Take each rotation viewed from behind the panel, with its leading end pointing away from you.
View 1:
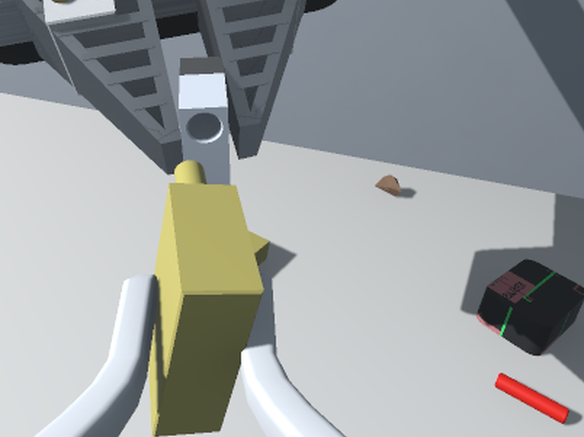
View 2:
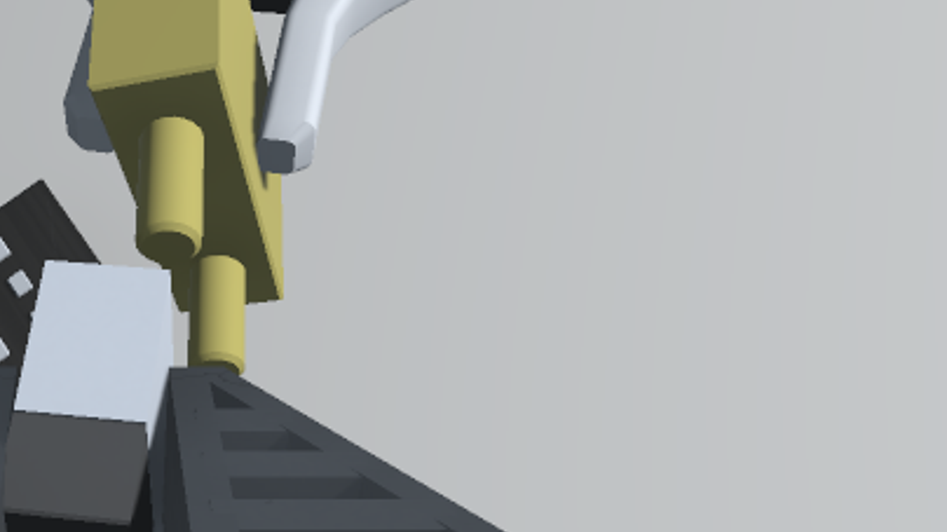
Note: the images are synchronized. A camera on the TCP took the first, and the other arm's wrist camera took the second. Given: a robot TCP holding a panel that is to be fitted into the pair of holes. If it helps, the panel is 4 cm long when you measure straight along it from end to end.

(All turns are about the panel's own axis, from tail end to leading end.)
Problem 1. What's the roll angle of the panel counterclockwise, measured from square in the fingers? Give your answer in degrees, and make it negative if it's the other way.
-12
